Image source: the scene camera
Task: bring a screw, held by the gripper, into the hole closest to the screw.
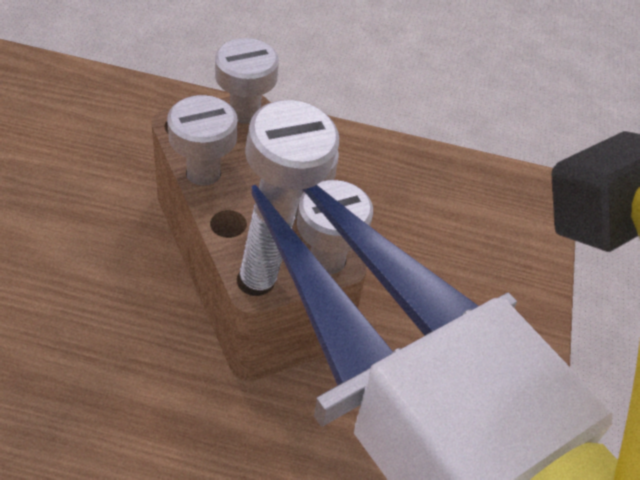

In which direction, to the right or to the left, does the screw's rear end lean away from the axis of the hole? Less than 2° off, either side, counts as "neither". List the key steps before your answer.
Tip at (258, 274)
50 mm back along its center line: (273, 218)
If it were straight, that would be at (262, 211)
The difference has a component of 11.1 px to the right
At about 2.11 px/mm, that's 11.1 / 2.11 = 5.3 mm
Its rear end leans asin(5.3 / 50) = 6° that way, so its tip points to the left
Final answer: right

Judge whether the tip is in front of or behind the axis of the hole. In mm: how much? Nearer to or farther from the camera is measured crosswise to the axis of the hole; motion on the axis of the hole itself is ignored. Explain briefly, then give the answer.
Tip at (258, 274), hole at (255, 280)
Gap along the axis ≈ 7.3 mm
Pushed straight in, it lands at (257, 283)
Its miss has a component of 2.9 px toward the viewer
Scale that way ≈ 1.51 px/mm
Offset = 2.9 / 1.51 = 1.9 mm
Final answer: 1.9 mm in front

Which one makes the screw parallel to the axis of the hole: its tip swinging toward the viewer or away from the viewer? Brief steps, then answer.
If it were straight, the screw would be seen about 37° from end-on
It's seen about 34° from end-on
Its rear end leans 37 - 34 = 3° toward the viewer, so its tip points away from the viewer
Final answer: toward

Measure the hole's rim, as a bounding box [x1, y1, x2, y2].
[236, 265, 275, 296]

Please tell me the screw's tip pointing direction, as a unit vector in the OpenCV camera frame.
[-0.20, 0.57, 0.79]

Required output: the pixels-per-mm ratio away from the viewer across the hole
1.5
